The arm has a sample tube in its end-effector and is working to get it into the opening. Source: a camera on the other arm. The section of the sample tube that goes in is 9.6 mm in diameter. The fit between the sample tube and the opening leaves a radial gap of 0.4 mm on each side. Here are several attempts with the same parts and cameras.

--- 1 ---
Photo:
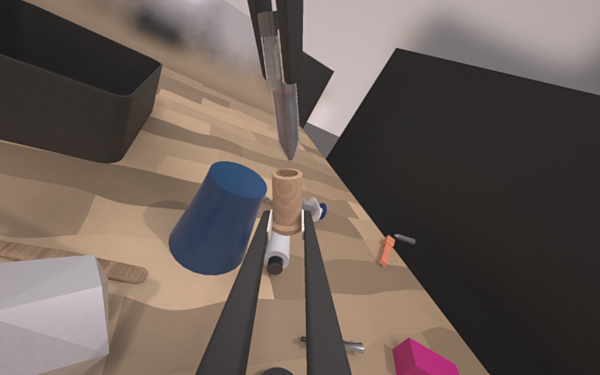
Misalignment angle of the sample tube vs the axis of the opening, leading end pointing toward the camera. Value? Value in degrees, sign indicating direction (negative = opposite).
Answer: -9
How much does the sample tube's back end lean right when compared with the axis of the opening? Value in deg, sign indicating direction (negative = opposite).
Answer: -5
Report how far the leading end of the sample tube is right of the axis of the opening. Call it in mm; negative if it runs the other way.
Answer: 1.7
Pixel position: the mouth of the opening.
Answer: [287, 173]
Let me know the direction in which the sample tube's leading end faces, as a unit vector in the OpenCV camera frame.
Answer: [0.07, 0.84, 0.54]

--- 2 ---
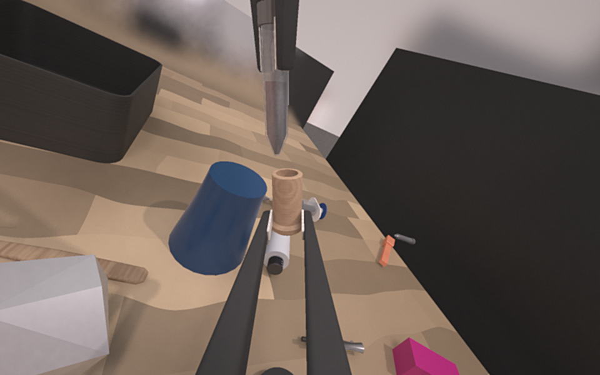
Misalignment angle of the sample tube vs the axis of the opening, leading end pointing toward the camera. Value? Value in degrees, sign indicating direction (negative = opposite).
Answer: -1
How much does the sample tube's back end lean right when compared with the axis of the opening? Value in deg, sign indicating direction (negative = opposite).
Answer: 0
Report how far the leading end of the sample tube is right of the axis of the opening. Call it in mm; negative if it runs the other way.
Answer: -4.5
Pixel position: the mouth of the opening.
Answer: [287, 173]
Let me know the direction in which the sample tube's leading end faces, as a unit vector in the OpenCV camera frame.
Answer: [-0.03, 0.91, 0.41]

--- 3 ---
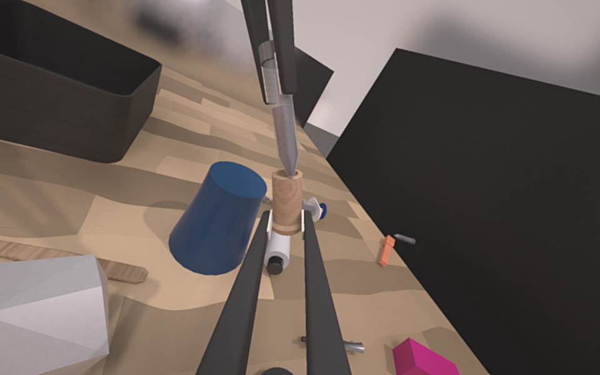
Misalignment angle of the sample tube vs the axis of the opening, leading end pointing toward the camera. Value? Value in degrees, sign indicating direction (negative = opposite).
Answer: 15
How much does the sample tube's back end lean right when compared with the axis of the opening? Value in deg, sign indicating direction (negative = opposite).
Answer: -8
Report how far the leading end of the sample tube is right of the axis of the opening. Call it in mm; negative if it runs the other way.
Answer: 2.0
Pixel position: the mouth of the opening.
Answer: [287, 173]
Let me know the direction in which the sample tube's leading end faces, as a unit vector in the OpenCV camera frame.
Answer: [0.13, 0.98, 0.16]

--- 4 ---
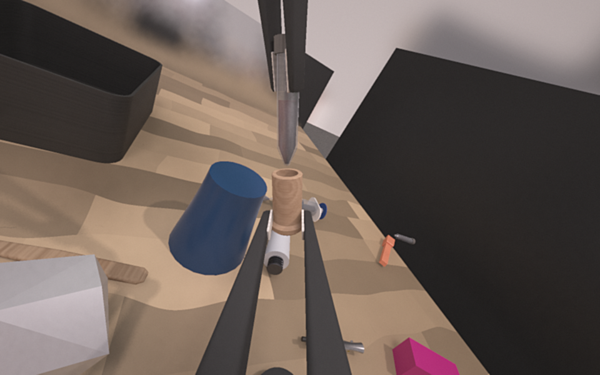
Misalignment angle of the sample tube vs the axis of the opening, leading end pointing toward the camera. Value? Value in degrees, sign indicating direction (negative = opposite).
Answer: 2
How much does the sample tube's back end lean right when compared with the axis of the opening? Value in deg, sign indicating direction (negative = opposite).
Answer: 1
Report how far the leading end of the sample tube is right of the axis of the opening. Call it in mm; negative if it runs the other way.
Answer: -0.2
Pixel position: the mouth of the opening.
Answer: [287, 173]
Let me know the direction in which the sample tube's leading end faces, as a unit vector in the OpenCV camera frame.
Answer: [-0.04, 0.93, 0.37]

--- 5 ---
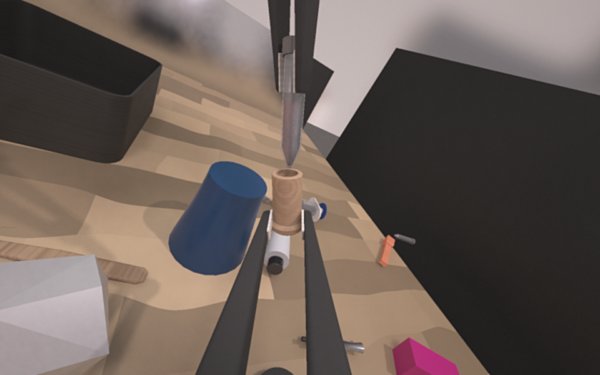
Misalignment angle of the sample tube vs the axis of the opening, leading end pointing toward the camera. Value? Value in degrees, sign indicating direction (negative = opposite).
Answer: 8
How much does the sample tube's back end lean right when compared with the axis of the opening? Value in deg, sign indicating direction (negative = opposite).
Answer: 3
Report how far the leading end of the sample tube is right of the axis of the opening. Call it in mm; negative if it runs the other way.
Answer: 1.1
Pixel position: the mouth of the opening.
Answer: [287, 173]
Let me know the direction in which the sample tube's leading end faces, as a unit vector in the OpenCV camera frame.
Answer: [-0.07, 0.96, 0.25]

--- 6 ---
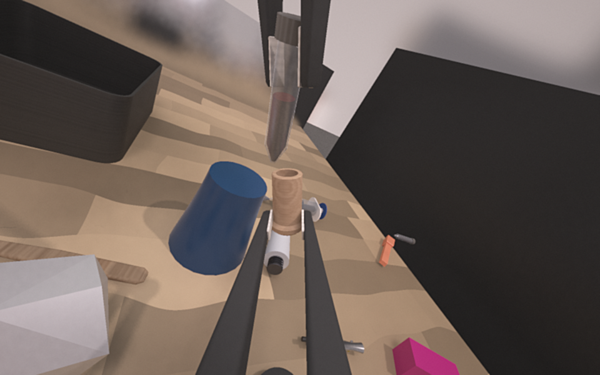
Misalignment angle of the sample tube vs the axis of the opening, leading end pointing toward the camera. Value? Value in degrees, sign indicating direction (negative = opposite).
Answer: -20
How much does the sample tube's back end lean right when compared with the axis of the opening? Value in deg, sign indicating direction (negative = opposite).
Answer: 10
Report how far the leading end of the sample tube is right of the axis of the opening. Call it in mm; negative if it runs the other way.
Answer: -6.3
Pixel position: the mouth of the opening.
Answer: [287, 173]
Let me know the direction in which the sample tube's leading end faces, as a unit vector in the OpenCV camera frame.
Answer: [-0.21, 0.72, 0.66]

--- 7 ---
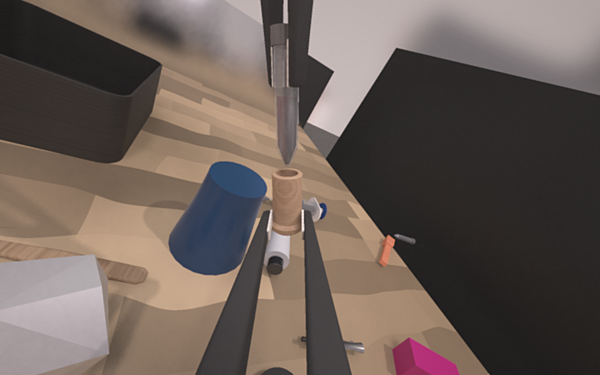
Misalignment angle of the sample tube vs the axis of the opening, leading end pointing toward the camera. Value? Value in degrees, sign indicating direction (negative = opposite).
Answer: 0
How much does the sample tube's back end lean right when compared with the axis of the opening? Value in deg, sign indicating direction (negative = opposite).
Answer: 0
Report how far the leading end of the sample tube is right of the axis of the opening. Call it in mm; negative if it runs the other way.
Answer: 0.0
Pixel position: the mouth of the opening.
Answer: [287, 173]
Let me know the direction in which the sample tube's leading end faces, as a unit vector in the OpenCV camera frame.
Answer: [-0.02, 0.92, 0.40]
